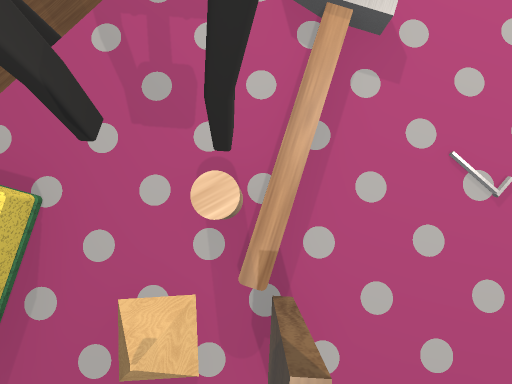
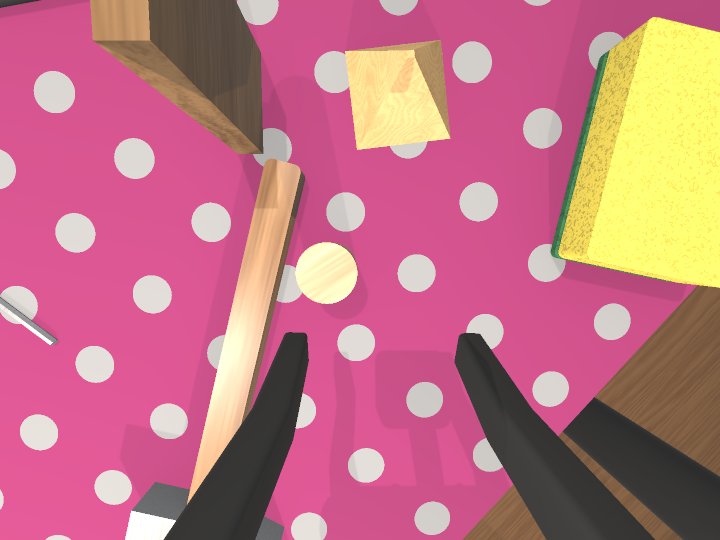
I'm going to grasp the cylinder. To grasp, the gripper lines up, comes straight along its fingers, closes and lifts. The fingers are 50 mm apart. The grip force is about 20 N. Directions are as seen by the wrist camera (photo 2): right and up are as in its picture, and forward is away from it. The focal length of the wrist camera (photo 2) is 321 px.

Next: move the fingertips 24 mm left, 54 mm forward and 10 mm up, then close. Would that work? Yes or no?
No
